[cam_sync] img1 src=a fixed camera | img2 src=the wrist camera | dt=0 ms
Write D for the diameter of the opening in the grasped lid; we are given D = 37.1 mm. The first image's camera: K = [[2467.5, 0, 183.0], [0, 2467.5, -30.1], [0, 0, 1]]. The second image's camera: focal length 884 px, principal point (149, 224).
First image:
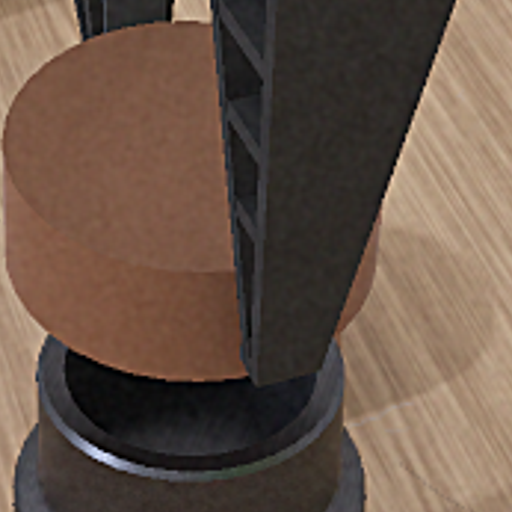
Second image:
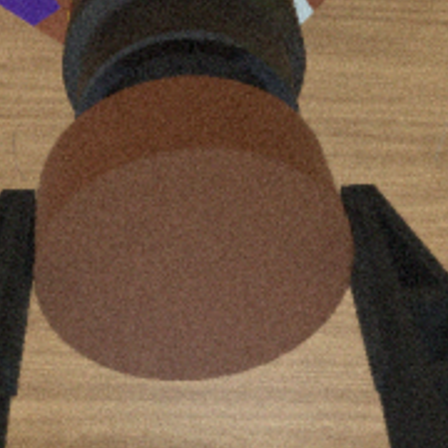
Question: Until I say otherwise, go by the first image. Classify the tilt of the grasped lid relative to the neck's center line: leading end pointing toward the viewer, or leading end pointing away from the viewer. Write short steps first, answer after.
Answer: If it were straight, the grasped lid would be seen about 50° from end-on
It's seen about 47° from end-on
Its back end leans 50 - 47 = 3° toward the viewer, so its leading end points away from the viewer
=> Away
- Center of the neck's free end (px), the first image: (190, 365)
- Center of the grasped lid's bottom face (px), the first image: (190, 247)
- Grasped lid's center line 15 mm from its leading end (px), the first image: (194, 145)
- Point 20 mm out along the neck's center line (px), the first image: (192, 229)
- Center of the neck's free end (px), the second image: (187, 134)
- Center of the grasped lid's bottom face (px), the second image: (183, 200)
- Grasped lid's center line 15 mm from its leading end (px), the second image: (193, 273)
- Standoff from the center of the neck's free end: 16.6 mm
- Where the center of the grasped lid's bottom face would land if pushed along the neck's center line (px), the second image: (180, 133)
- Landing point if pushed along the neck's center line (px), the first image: (189, 358)

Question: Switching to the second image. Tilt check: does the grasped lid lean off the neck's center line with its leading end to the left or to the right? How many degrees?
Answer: Left, 3°

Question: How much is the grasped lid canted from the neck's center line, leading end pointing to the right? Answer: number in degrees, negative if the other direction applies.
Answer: -3
